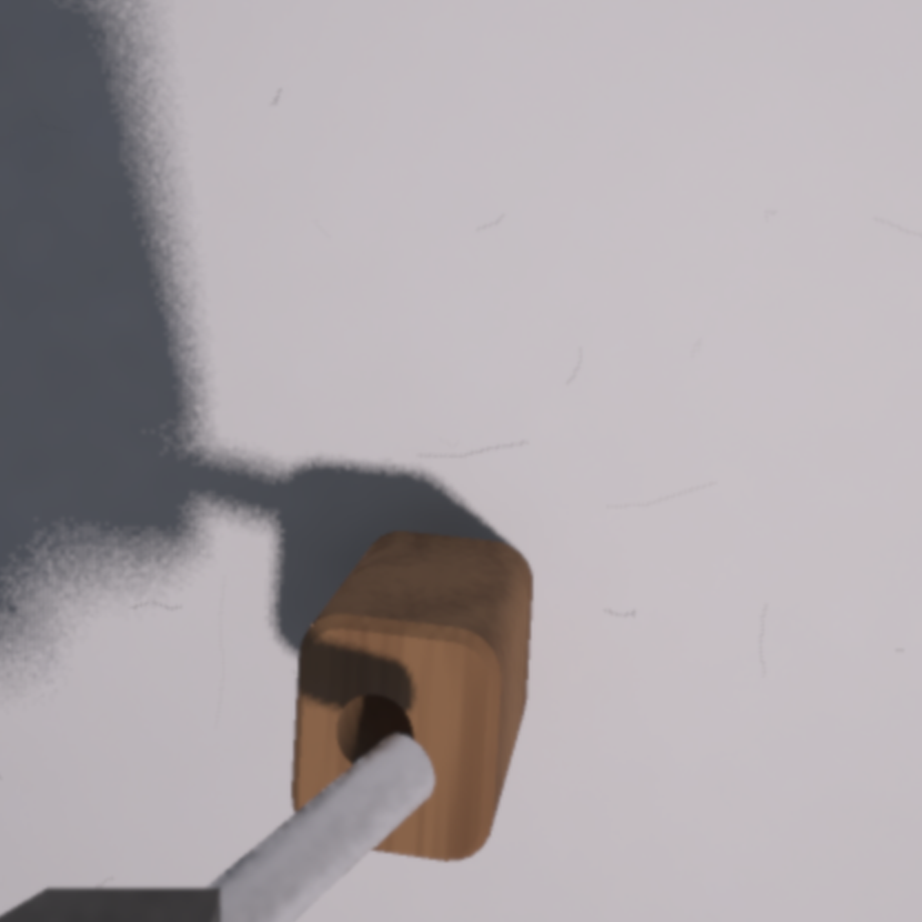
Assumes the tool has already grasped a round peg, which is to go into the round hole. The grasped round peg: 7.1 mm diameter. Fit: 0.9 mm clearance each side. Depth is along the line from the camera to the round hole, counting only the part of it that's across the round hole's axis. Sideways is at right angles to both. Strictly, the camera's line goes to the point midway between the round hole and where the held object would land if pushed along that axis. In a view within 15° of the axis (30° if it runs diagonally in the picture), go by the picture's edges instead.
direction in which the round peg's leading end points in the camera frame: [0.54, -0.10, 0.84]
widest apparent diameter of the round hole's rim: 82 px
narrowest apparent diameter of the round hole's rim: 75 px
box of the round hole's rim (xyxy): [336, 694, 414, 774]
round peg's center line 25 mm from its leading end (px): (244, 910)

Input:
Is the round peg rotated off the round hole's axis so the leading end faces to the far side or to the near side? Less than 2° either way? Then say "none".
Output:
near side

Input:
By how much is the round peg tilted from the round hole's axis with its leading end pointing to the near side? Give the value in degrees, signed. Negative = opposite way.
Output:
16
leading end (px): (409, 765)
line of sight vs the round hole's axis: 28°
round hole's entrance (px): (374, 734)
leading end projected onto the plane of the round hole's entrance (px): (428, 720)
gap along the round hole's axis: 10.2 mm

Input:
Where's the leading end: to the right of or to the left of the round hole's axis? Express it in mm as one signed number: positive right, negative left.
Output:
4.7

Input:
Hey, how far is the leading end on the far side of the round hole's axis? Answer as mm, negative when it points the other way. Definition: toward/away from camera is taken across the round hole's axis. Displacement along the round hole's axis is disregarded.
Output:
-4.3

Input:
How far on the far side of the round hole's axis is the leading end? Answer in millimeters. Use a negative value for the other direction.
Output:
-4.3
